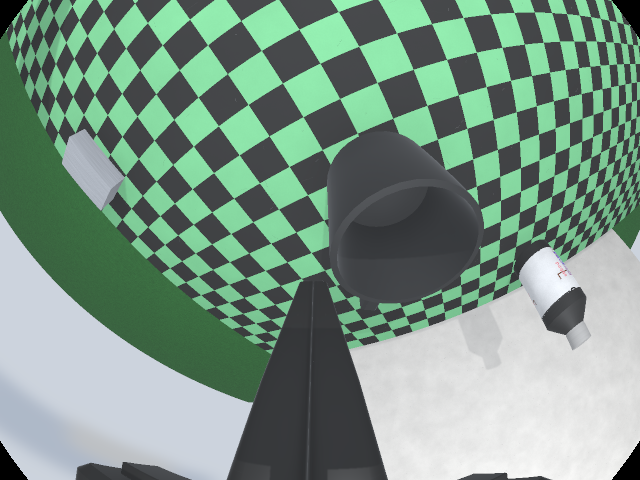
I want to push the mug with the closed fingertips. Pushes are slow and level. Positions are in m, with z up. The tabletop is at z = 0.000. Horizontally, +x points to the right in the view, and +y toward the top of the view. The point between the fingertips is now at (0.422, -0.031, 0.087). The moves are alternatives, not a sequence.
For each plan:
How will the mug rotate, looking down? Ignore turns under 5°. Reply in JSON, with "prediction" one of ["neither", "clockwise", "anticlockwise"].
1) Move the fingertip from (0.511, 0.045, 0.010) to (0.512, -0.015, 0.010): {"prediction": "clockwise"}
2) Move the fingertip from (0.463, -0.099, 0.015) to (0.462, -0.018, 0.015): {"prediction": "clockwise"}
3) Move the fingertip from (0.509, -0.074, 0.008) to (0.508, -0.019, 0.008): {"prediction": "anticlockwise"}
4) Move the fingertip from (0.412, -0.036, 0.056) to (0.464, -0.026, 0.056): {"prediction": "neither"}
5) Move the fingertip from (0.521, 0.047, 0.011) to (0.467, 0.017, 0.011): {"prediction": "anticlockwise"}
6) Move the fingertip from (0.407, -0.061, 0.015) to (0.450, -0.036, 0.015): {"prediction": "neither"}
